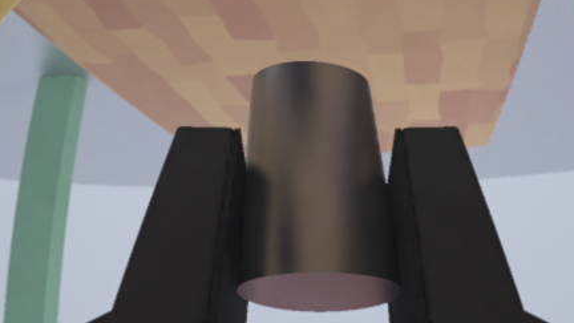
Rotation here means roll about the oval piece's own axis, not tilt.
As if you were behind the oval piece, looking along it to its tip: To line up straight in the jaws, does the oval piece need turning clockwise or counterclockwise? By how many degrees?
Counterclockwise, 7°

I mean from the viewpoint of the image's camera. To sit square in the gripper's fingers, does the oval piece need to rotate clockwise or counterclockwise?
Counterclockwise

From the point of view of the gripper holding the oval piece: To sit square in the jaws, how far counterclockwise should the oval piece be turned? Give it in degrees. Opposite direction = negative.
+7

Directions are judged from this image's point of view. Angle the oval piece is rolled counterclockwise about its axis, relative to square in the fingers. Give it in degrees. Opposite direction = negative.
-7
